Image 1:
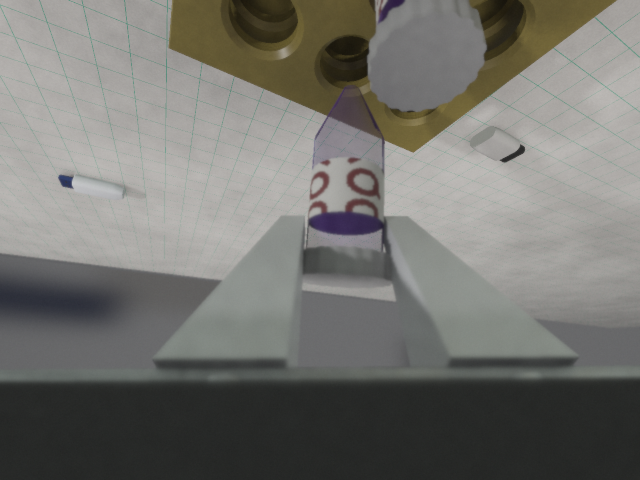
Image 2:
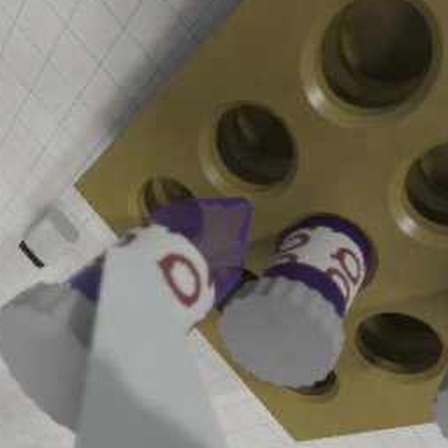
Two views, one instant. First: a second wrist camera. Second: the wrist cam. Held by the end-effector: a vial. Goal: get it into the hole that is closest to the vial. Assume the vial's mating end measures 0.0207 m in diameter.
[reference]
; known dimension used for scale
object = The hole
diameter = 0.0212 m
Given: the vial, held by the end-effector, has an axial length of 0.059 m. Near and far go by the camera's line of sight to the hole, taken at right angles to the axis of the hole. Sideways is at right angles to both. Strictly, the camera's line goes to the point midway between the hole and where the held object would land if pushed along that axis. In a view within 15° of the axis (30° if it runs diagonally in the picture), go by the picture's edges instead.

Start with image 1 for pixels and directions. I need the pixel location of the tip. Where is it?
(351, 91)
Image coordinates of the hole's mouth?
(349, 69)
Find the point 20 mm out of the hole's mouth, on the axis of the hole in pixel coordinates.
(349, 113)
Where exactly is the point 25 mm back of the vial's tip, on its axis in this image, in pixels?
(348, 163)
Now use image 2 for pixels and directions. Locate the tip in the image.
(241, 208)
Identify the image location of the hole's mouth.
(245, 154)
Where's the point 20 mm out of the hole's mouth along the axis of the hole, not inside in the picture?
(208, 197)
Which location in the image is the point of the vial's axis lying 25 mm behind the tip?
(177, 265)
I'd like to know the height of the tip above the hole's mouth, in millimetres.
18.1 mm
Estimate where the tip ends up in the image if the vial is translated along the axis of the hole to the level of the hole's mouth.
(273, 169)
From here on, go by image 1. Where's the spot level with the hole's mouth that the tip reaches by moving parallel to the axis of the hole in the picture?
(351, 49)
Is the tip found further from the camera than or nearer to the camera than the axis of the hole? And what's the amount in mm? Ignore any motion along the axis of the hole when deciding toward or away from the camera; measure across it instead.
nearer, 7.3 mm
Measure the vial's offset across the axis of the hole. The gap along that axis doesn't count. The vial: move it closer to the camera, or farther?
Farther
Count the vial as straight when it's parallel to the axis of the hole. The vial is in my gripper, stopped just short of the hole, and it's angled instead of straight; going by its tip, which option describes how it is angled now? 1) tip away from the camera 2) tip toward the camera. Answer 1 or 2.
2
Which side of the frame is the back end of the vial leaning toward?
Left
